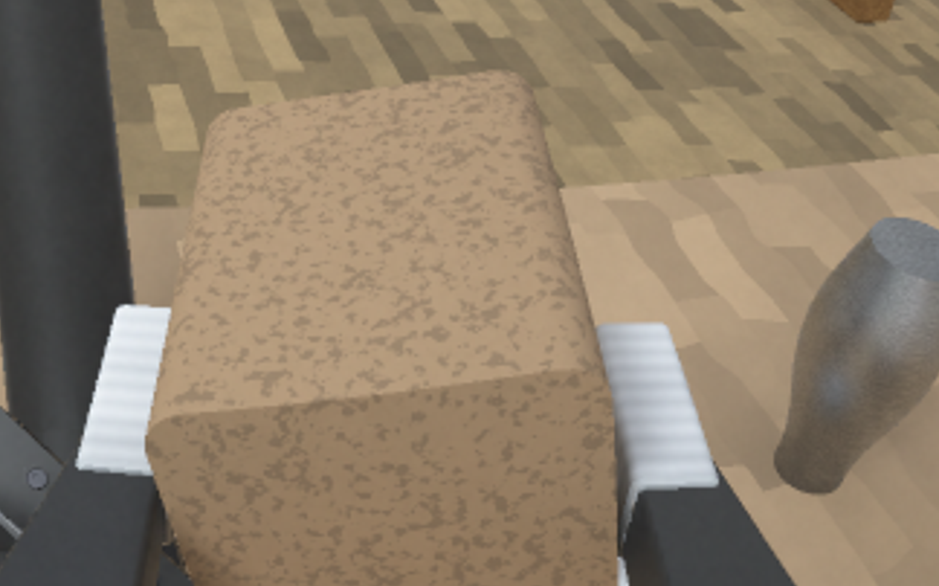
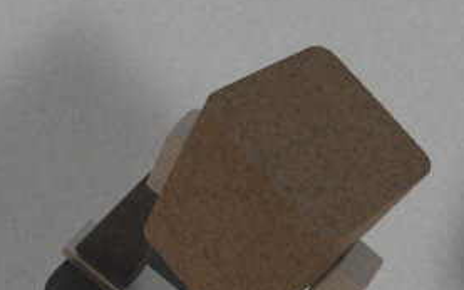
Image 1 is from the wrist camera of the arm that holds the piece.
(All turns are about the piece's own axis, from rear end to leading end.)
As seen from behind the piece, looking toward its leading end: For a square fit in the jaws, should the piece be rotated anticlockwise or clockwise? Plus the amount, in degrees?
12 deg clockwise
